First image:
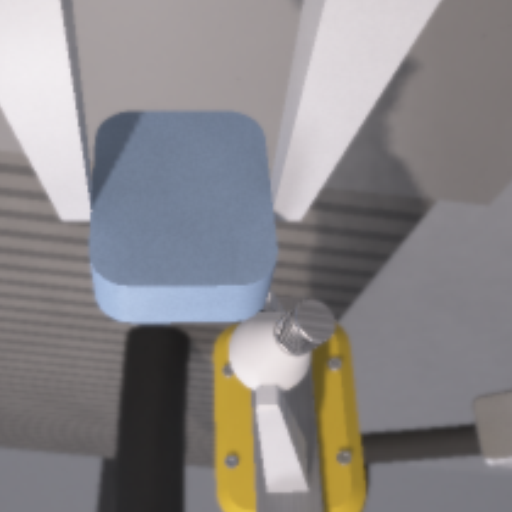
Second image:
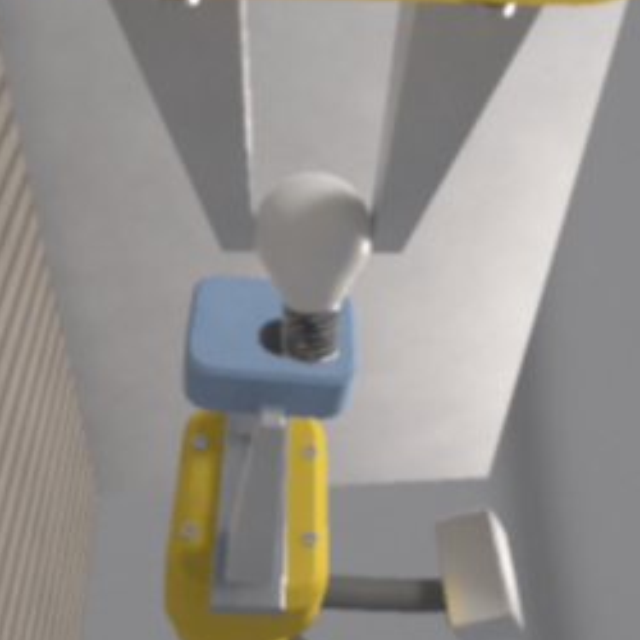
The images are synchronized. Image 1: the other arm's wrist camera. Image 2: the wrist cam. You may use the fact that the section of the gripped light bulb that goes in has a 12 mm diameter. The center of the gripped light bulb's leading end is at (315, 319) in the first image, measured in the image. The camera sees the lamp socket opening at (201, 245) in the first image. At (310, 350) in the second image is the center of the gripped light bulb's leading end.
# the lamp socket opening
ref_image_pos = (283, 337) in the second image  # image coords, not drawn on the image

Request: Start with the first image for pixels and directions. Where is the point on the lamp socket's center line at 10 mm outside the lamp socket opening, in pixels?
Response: (199, 269)
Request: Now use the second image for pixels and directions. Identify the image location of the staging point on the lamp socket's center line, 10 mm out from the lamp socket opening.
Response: (288, 310)
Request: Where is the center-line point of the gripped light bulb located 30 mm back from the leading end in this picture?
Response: (313, 214)
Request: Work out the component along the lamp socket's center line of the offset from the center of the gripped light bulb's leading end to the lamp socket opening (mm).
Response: 29.3 mm
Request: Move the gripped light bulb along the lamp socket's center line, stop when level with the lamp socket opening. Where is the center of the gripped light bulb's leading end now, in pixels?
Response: (293, 433)
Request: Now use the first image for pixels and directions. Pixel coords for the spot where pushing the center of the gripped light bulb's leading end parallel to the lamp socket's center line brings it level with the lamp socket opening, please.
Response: (340, 256)
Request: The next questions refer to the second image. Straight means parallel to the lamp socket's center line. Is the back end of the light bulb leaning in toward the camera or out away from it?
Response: away
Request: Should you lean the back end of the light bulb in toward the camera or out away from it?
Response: toward
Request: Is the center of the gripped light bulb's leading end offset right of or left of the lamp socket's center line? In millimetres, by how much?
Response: Right, 6.6 mm
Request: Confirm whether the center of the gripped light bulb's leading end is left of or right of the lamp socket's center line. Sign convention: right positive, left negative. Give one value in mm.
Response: 6.6
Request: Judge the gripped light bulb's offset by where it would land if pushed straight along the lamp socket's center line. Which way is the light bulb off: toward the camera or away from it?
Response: Toward the camera, 29.7 mm.
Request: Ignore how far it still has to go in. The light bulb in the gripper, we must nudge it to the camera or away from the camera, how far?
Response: Away from the camera, 29.7 mm.
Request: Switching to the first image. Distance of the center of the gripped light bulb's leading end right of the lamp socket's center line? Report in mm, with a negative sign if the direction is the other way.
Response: 29.9
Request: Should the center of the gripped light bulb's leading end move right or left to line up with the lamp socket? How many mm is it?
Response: Left, 29.9 mm
